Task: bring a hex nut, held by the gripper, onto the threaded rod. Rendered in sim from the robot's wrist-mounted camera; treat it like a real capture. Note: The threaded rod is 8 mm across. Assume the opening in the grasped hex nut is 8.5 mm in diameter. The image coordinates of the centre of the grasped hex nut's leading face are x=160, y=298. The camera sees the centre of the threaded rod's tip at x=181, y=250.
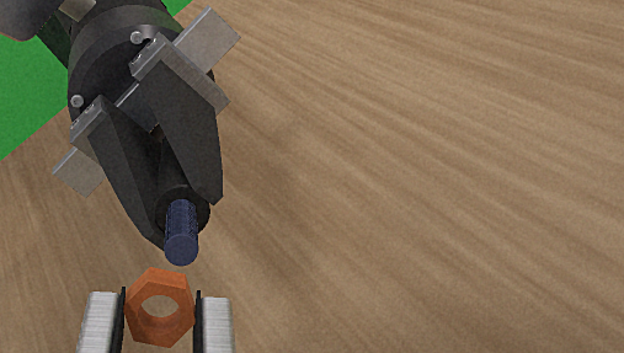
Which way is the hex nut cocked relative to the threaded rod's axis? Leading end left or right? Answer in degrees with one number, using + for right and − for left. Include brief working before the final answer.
Leading end at x=160, y=298
10 mm back along its center line: x=158, y=323
If it were straight, that would be at x=158, y=324
The difference has a component of 0.2 px right
At about 5.29 px/mm, that's 0.2 / 5.29 = 0.0 mm
Its back end leans asin(0.0 / 10) = 0° that way
So: 0
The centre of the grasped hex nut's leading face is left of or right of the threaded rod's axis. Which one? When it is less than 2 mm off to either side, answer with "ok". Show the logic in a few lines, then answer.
Leading end at x=160, y=298, threaded rod at x=181, y=250
Gap along the axis ≈ 12.5 mm
Pushed straight on, it lands at x=162, y=270
Its miss has a component of 17.5 px left
Scale that way ≈ 4.44 px/mm
Offset = 17.5 / 4.44 = 3.9 mm
So: Left
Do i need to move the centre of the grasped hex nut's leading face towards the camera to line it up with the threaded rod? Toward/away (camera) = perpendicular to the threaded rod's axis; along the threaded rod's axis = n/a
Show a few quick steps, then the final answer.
Leading end at x=160, y=298, threaded rod at x=181, y=250
Gap along the axis ≈ 12.5 mm
Pushed straight on, it lands at x=162, y=270
Its miss has a component of 20.7 px away from the camera
Scale that way ≈ 4.16 px/mm
Offset = 20.7 / 4.16 = 5.0 mm
So: Yes
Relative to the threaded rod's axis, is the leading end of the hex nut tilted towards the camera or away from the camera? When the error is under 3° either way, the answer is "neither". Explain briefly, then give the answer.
If it were straight, the hex nut would be seen about 28° from end-on
It's seen about 28° from end-on
Its back end leans 28 - 28 = 0°
So: neither
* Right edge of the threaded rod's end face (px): x=198, y=251
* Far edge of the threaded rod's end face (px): x=180, y=266
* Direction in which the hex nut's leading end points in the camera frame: [-0.05, -0.17, 0.98]
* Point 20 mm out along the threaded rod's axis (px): x=180, y=294
